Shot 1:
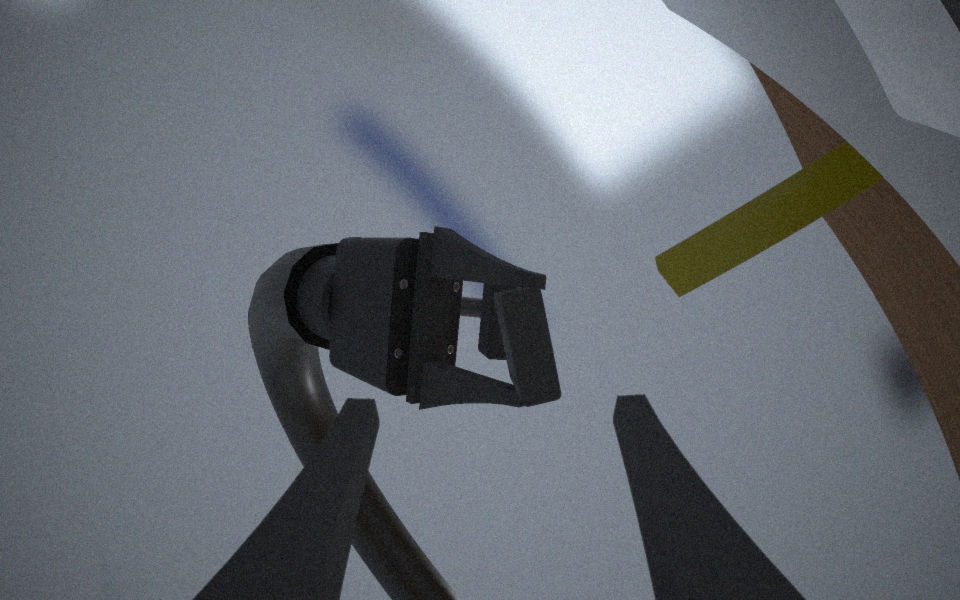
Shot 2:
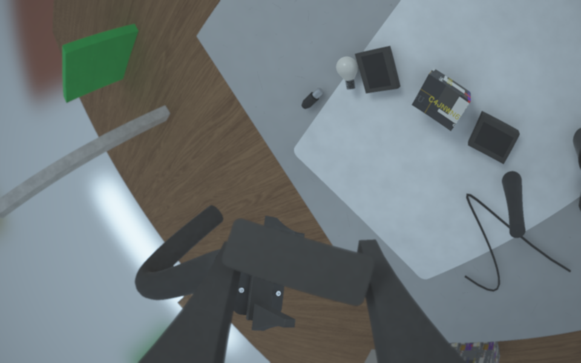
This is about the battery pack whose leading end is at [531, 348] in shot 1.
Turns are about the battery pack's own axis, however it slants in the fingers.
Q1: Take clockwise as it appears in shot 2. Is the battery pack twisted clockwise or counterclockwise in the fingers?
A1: clockwise
